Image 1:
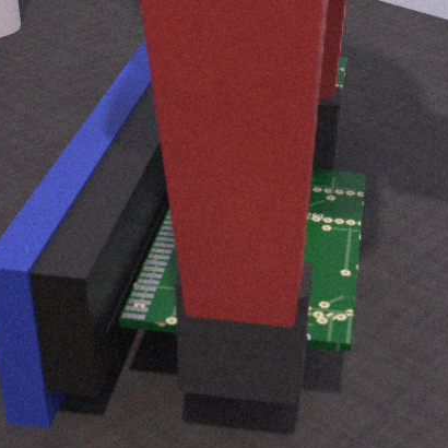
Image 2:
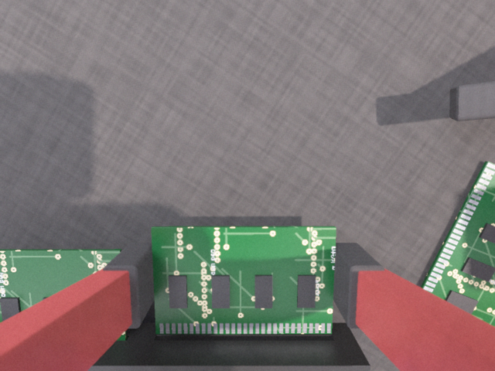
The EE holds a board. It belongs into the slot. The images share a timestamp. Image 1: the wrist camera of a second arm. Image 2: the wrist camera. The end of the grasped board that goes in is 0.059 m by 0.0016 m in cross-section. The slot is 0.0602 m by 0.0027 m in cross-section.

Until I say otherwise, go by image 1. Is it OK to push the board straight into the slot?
Yes. It's lined up and straight, so slide it straight in.
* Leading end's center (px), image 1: (160, 229)
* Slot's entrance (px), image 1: (150, 230)
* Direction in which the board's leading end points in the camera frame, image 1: [-0.99, -0.11, 0.06]
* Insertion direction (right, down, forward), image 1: [-0.99, -0.11, 0.06]
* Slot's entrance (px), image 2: (244, 337)
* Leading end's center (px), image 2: (243, 333)
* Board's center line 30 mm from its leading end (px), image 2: (243, 247)
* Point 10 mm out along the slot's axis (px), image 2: (244, 310)
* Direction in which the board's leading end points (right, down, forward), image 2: [0.00, 0.99, 0.15]
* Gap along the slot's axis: 2 mm
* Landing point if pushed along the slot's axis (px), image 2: (243, 337)
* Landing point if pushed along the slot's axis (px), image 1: (150, 228)
